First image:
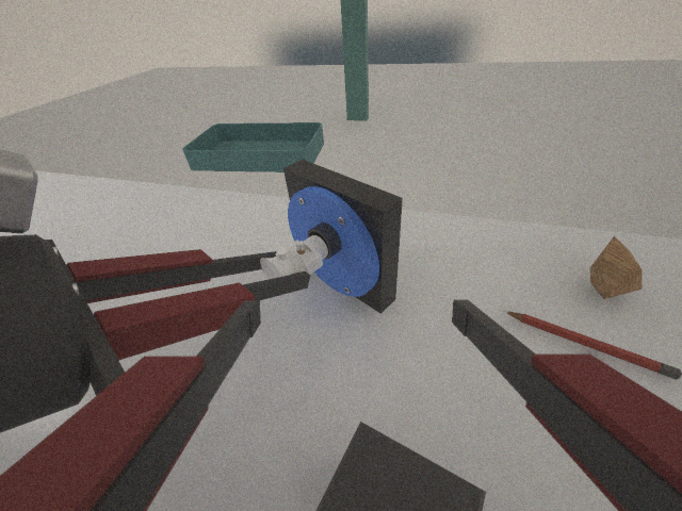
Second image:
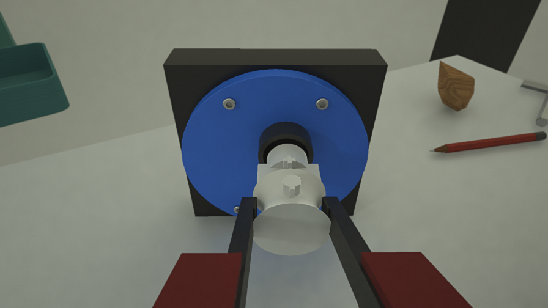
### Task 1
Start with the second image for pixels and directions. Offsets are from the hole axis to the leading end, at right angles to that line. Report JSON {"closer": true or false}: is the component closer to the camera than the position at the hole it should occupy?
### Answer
{"closer": false}
